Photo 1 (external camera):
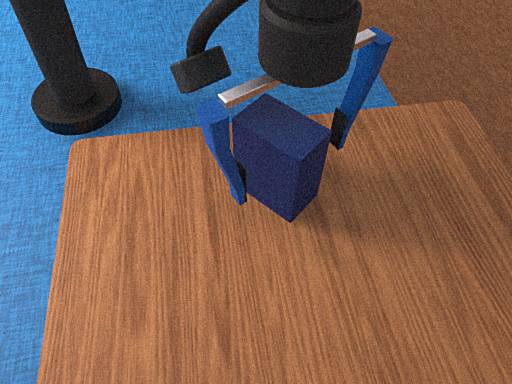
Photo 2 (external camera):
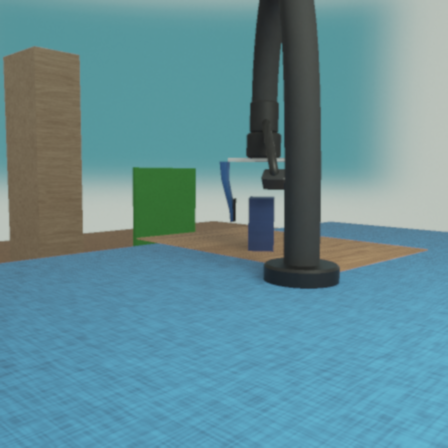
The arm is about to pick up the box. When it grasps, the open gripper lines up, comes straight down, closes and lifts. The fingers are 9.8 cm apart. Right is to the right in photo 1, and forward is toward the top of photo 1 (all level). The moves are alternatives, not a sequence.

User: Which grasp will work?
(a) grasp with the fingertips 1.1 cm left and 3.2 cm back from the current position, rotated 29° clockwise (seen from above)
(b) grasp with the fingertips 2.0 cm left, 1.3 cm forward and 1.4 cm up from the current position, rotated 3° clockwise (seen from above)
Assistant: (b)

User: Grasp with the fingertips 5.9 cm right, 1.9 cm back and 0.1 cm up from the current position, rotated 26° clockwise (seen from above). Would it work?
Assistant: No.

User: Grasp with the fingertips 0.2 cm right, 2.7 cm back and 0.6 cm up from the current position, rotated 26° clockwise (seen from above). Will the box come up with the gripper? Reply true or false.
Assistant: false
